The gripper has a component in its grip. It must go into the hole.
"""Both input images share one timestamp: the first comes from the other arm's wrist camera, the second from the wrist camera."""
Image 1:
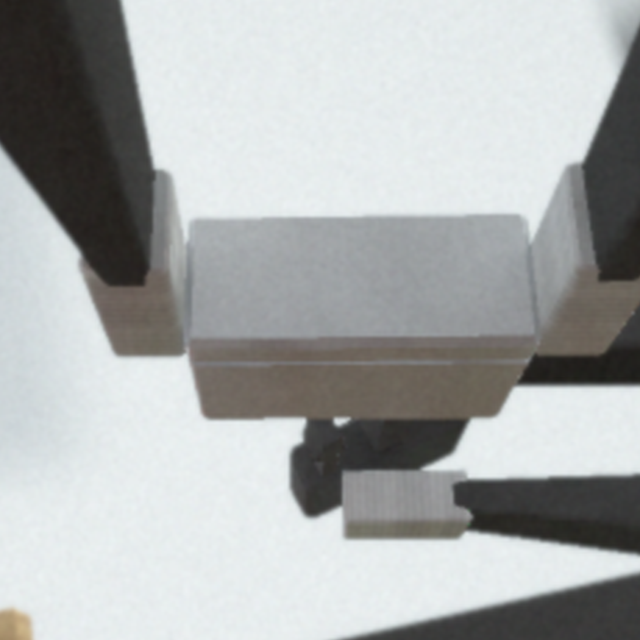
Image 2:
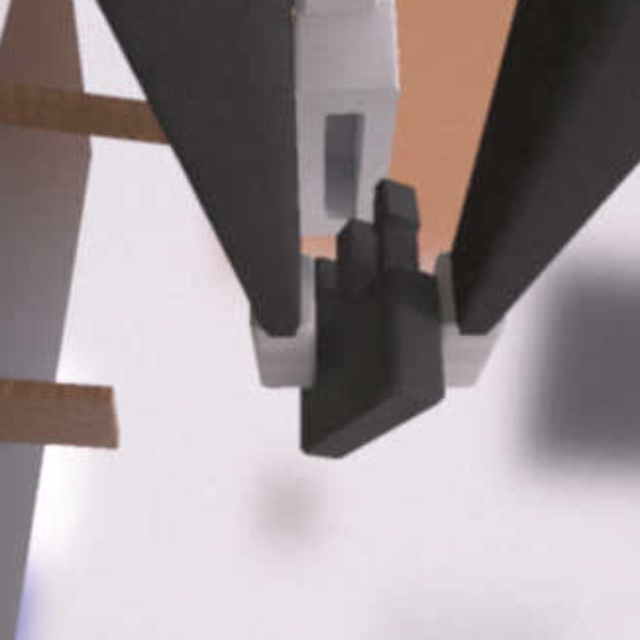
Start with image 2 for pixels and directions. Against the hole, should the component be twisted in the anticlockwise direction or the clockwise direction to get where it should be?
anticlockwise
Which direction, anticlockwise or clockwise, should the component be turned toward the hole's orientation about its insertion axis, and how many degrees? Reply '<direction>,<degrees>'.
anticlockwise,25
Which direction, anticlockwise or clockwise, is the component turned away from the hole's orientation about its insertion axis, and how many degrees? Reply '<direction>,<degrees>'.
clockwise,25
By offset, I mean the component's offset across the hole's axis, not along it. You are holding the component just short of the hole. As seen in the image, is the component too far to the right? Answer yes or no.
Yes
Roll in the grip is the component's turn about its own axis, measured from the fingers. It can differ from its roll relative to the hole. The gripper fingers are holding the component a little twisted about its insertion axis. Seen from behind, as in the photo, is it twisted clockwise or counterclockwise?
Clockwise
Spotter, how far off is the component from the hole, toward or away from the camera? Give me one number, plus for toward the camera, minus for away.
+8.0 mm
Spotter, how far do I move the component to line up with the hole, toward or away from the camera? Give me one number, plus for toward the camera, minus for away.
-8.0 mm
